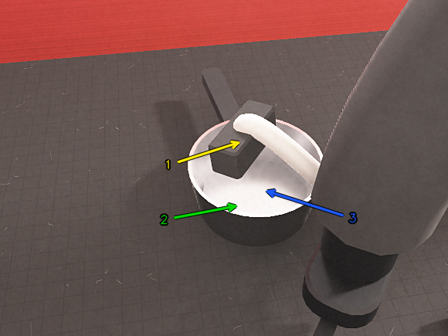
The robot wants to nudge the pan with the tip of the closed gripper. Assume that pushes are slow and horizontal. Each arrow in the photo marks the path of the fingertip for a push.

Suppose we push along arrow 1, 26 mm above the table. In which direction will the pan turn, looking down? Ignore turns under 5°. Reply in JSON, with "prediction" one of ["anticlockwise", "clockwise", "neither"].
{"prediction": "clockwise"}
